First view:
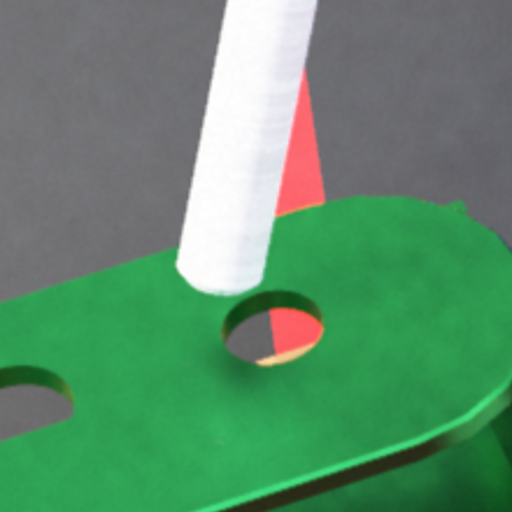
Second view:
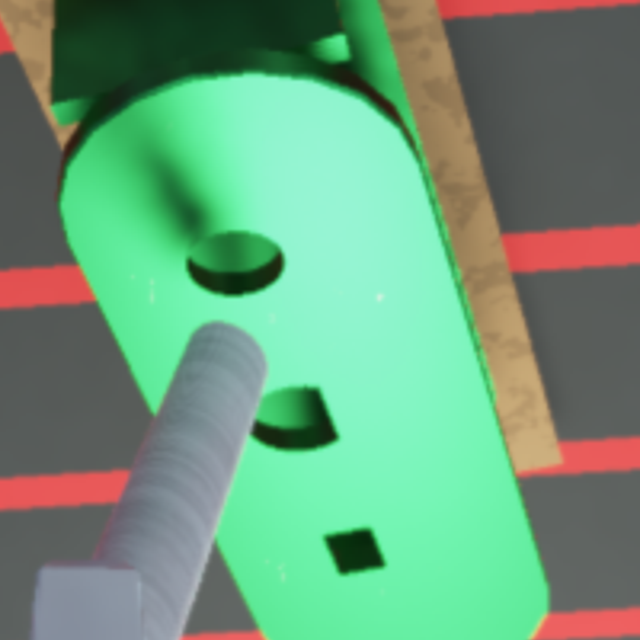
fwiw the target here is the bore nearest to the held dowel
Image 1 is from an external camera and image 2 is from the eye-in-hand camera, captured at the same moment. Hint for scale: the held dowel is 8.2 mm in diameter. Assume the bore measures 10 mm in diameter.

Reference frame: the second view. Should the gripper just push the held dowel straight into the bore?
Not yet. Swing the held dowel's tail end 19 degrees right and 20 degrees away from the camera, pivoting on its tip. Move the held dowel 1 mm right and 5 mm towards the camera. Then guide it straight in.
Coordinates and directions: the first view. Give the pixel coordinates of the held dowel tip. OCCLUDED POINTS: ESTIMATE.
[217, 282]
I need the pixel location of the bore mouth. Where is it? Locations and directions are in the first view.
[272, 326]
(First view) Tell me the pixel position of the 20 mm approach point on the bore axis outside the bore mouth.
[248, 182]
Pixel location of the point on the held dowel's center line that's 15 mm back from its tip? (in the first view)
[244, 142]
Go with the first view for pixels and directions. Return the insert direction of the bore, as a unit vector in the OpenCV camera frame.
[0.03, 0.76, 0.64]
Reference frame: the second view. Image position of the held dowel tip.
[230, 351]
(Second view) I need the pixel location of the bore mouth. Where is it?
[235, 264]
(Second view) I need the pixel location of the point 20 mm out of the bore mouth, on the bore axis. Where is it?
[258, 471]
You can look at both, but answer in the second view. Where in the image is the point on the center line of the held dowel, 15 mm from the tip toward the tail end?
[185, 467]
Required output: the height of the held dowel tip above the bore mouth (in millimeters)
6
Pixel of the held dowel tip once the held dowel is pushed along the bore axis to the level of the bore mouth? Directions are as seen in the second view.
[224, 295]
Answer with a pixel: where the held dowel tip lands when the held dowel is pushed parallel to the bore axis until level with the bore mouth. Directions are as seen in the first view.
[224, 324]
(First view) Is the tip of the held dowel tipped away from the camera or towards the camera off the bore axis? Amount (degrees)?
20 degrees towards
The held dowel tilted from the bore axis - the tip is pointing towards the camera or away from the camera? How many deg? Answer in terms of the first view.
20 degrees towards
